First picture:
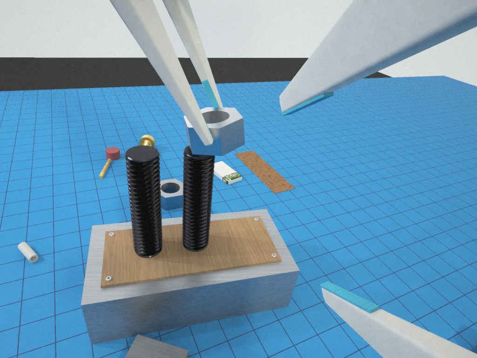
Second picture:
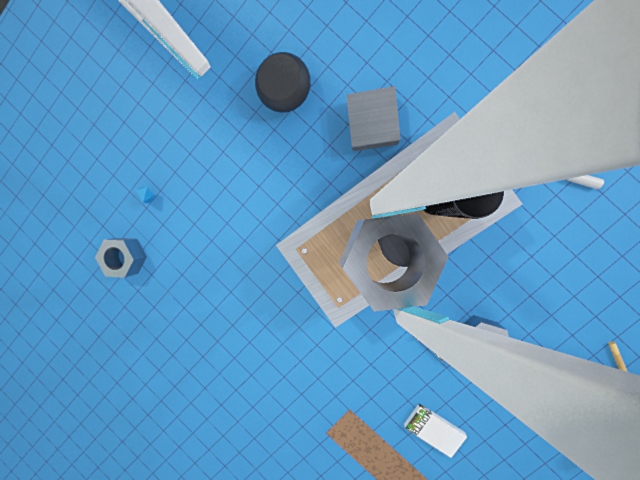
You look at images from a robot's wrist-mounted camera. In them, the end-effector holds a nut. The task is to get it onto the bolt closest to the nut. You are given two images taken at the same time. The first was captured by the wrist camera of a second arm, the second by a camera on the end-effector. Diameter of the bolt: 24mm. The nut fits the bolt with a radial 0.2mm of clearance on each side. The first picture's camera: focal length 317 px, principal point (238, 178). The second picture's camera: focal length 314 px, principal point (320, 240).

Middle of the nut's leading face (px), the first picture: (215, 143)
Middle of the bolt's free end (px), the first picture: (199, 150)
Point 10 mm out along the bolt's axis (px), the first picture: (200, 138)
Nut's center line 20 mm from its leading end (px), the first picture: (212, 117)
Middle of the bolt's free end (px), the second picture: (404, 244)
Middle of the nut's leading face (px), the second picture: (384, 257)
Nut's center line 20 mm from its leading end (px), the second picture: (395, 262)
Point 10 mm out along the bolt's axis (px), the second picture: (407, 246)
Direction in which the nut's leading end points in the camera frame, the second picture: [-0.03, -0.05, 1.00]
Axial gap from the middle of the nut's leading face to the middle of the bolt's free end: 6.2 mm
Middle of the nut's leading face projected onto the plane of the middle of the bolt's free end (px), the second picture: (383, 255)
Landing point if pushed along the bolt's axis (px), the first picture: (215, 150)

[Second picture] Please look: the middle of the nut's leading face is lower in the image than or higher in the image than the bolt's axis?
Lower

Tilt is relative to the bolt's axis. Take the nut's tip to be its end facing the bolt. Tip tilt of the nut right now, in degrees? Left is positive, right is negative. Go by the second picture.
+10.0°

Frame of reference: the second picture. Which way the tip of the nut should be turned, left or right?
It should be turned to the right.

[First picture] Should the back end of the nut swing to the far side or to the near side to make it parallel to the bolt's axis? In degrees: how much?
Near side, 1.6°
